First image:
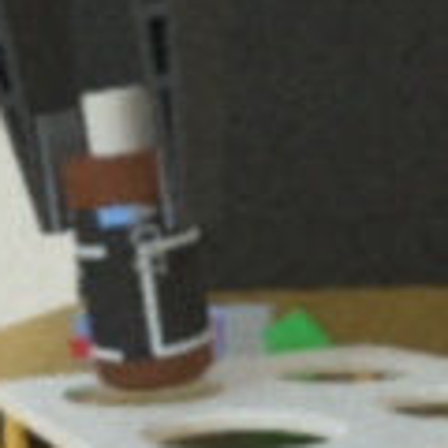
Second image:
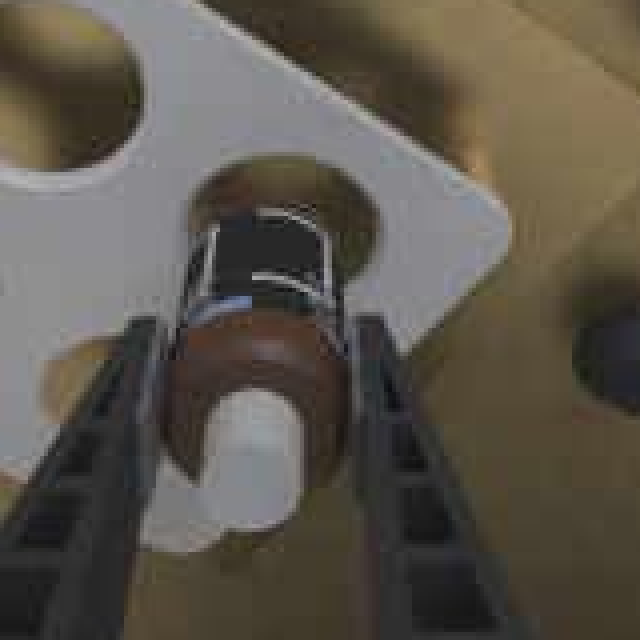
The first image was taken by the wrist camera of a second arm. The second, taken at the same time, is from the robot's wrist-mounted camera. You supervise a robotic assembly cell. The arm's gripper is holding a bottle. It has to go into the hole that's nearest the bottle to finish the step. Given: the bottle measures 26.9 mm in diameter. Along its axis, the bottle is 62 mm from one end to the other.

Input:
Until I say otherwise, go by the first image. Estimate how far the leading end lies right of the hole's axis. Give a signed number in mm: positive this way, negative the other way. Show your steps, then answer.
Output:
Leading end at x=157, y=375, hole at x=145, y=390
Gap along the axis ≈ 3.6 mm
Pushed straight in, it lands at x=157, y=390
Its miss has a component of 12.4 px right
Scale that way ≈ 4.44 px/mm
Offset = 12.4 / 4.44 = 2.8 mm
Final answer: 2.8

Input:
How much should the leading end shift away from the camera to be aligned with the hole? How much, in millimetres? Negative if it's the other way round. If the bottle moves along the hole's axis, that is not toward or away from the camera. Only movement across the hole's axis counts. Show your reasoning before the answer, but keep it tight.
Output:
The first image: leading end at x=157, y=375, hole at x=145, y=390
The second image: leading end at x=266, y=258, hole at x=281, y=241
Let g be the gap along the axis, d the offset away from the first image's camera, and s the offset to the right in the first image
s ≈ 2.8 mm
In the first image it looks 3.4 mm out along the axis: 0.99 g + 0.17 d = 3.4
In the second image it looks -2.6 mm across the axis (right is positive): 0.58 d - 0.81 s = -2.6
Solving: g = 3.5 mm, d = -0.6 mm
Final answer: 0.6

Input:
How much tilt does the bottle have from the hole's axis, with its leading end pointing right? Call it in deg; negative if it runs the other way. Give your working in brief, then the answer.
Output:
Leading end at x=157, y=375
50 mm back along its center line: x=123, y=151
If it were straight, that would be at x=146, y=148
The difference has a component of 23.3 px left
At about 4.66 px/mm, that's 23.3 / 4.66 = 5.0 mm
Its rear end leans asin(5.0 / 50) = 6° that way, so its leading end points right
Final answer: 6

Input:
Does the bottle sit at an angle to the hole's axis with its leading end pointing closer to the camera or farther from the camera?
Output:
farther

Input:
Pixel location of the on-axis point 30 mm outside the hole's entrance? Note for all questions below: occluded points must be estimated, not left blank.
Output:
x=139, y=257

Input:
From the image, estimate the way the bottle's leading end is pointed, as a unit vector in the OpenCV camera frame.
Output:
[0.14, 0.95, 0.29]

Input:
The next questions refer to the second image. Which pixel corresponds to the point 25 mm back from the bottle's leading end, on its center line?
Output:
x=260, y=333

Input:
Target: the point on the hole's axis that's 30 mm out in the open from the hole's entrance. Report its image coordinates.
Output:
x=276, y=357

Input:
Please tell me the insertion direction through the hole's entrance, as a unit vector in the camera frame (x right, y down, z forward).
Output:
[0.00, -0.46, 0.89]

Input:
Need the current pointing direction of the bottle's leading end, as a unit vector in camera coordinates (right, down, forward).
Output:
[-0.01, -0.30, 0.95]

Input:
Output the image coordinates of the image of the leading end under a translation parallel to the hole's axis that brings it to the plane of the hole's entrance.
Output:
x=266, y=246

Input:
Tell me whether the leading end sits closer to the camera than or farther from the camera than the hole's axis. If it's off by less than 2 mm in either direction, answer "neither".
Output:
neither
